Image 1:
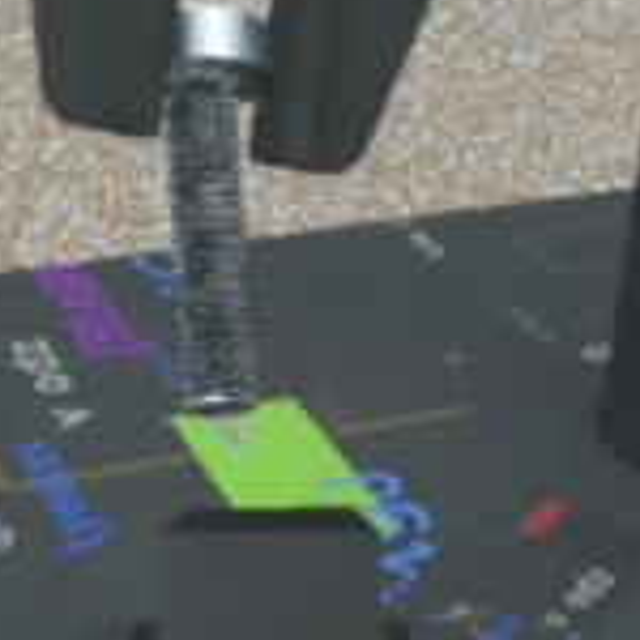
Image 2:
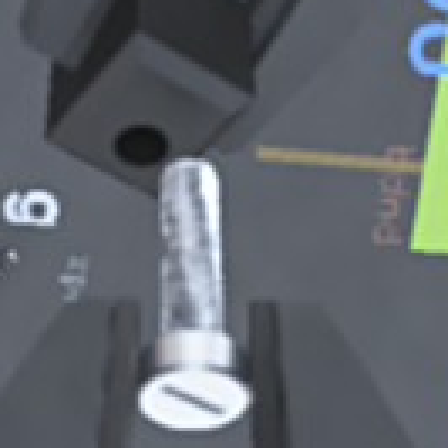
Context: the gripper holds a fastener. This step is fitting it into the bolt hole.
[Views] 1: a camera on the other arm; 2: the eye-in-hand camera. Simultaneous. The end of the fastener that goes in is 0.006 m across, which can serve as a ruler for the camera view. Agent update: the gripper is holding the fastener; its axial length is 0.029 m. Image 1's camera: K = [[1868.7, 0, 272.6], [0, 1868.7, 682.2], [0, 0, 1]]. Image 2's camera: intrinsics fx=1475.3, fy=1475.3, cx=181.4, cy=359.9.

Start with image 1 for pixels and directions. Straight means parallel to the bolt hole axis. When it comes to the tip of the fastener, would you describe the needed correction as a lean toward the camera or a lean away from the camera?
Away
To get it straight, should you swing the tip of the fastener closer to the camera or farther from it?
farther
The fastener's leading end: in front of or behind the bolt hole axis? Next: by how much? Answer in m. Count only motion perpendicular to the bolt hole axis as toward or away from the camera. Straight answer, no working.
0.0051 m in front
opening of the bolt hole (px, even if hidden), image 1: (261, 516)
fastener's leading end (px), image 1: (220, 410)
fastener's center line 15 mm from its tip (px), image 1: (207, 215)
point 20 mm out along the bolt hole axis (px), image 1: (258, 261)
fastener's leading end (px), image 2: (190, 177)
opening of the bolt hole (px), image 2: (141, 146)
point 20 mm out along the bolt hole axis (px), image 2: (138, 273)
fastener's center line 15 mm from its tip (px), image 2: (191, 285)
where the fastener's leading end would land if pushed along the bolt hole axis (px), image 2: (189, 130)
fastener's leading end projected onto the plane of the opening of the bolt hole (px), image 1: (221, 512)
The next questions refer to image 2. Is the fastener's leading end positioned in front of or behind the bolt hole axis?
in front
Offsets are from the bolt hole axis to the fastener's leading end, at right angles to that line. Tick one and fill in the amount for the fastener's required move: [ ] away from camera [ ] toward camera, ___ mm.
Away from camera, 2.5 mm
